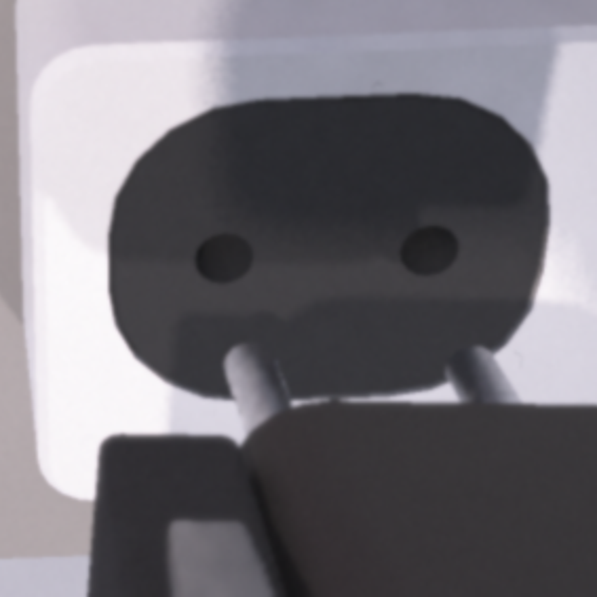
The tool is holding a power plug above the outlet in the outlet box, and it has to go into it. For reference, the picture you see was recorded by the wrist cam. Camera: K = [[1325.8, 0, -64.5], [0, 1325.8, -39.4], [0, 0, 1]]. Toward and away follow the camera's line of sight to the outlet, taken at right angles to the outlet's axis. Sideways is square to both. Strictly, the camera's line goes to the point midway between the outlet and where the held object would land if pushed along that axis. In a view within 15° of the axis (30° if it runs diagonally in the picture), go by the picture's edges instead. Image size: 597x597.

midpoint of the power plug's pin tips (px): [358, 362]
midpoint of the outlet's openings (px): [326, 254]
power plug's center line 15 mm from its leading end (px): [417, 486]
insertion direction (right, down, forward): [0.00, -0.34, 0.94]
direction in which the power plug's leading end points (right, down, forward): [0.00, -0.34, 0.94]
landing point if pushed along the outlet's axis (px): [324, 291]
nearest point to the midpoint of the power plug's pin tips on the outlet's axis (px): [360, 322]
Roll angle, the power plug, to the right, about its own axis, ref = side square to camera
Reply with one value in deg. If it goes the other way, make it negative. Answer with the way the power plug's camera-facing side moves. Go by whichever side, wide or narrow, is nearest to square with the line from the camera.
28
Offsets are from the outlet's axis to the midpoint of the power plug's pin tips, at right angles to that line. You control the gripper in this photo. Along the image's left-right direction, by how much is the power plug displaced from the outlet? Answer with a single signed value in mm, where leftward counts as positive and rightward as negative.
+1.6 mm
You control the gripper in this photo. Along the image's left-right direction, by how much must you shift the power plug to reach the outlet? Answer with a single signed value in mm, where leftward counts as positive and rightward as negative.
-1.6 mm
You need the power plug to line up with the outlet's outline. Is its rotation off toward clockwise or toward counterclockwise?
It's off toward clockwise.
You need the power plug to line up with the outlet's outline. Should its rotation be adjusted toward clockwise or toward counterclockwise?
It should be adjusted toward counterclockwise.
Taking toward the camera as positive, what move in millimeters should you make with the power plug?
3.7 mm
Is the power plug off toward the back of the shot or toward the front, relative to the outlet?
Toward the back
